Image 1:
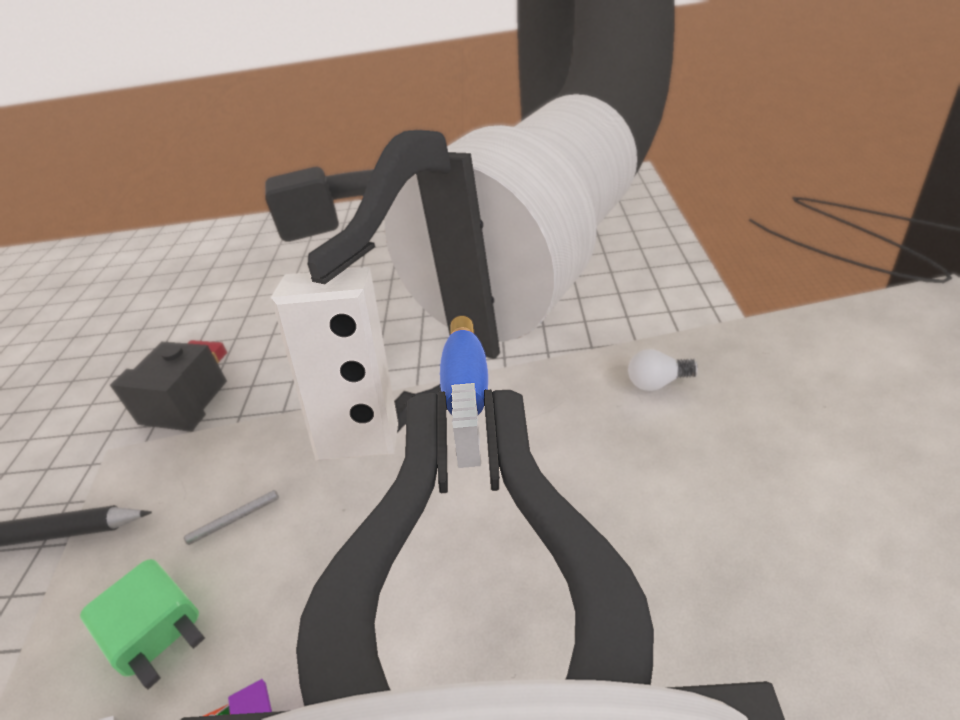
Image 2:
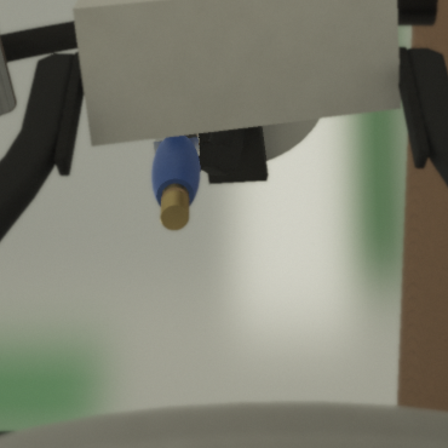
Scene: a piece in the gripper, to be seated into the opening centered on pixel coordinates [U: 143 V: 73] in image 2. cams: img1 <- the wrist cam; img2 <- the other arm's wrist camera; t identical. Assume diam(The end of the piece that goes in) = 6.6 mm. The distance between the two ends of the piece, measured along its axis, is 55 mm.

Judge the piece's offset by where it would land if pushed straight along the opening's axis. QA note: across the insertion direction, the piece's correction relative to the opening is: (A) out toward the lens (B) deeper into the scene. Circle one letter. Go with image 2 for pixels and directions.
A
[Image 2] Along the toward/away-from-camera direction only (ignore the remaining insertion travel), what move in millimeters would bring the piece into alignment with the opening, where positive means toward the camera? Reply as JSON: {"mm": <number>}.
{"mm": 34.2}
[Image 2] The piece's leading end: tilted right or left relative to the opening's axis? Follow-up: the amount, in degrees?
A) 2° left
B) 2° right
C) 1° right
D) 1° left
A
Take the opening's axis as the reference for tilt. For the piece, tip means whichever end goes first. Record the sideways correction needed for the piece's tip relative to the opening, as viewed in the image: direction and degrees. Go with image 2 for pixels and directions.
Right, 2°
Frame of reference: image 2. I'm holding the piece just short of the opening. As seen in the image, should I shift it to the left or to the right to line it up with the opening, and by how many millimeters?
To the left, 6.9 mm
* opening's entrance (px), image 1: (342, 325)
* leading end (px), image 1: (461, 325)
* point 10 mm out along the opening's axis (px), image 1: (337, 341)
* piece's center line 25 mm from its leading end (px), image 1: (463, 371)
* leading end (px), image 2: (174, 218)
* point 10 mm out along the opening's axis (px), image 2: (144, 60)
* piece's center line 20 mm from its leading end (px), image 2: (175, 179)
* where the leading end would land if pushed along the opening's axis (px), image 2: (174, 219)
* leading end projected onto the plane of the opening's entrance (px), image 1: (461, 324)
